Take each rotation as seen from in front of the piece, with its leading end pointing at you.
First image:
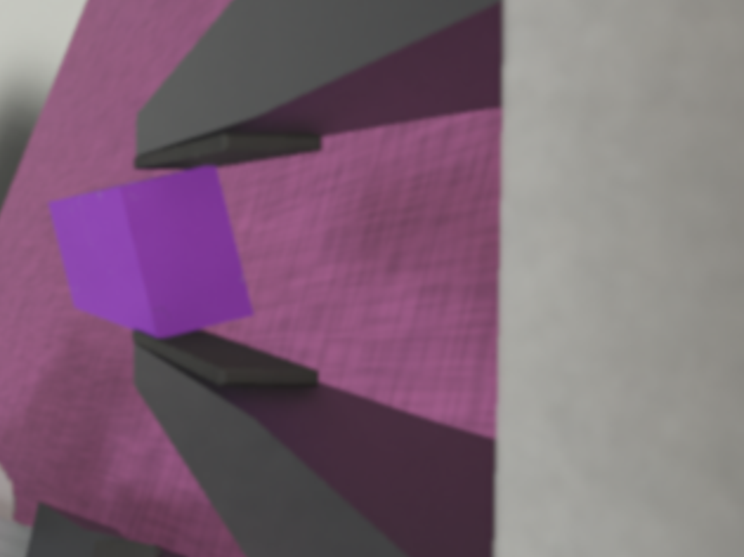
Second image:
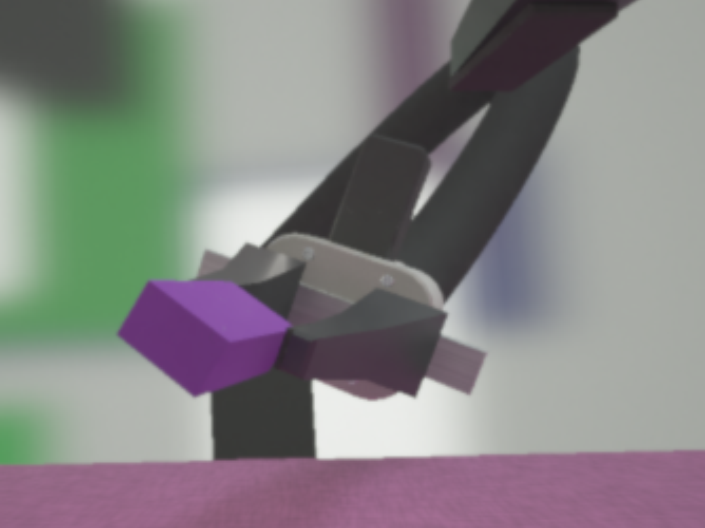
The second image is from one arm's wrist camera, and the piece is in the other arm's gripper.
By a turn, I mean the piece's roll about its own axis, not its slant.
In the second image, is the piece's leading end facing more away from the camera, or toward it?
toward
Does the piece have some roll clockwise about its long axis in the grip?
yes
